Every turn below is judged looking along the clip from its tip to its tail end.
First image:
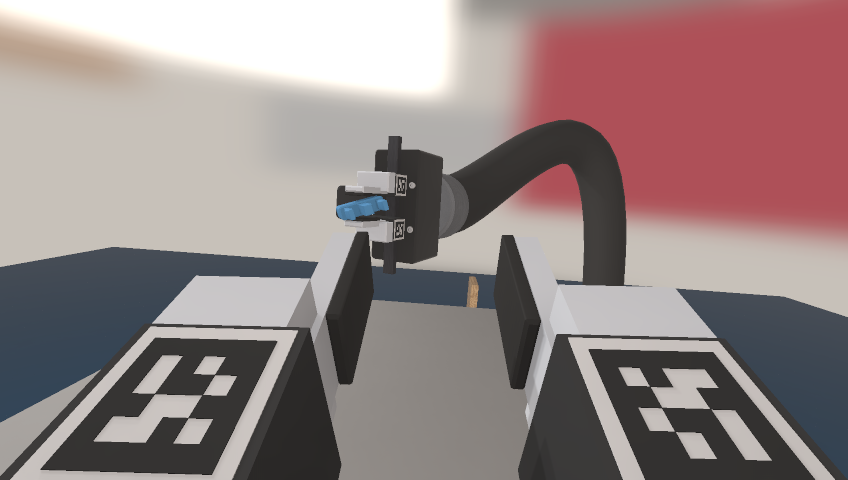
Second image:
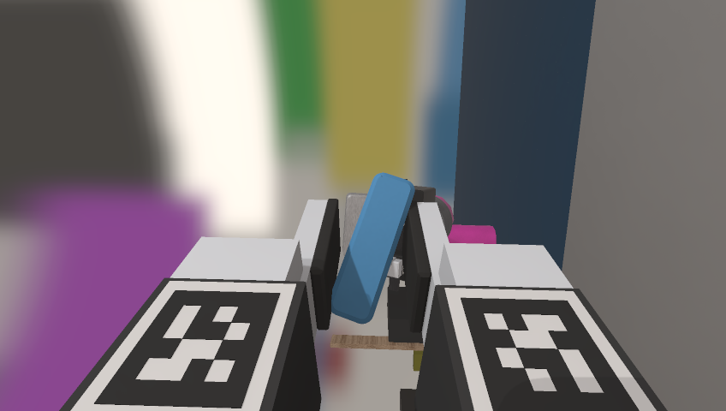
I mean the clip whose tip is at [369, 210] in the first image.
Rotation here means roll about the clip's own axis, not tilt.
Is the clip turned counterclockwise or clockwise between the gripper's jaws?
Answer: Counterclockwise
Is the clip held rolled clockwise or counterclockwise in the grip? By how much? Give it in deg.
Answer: Counterclockwise, 18 degrees
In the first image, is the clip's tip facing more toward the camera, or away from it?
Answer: Toward
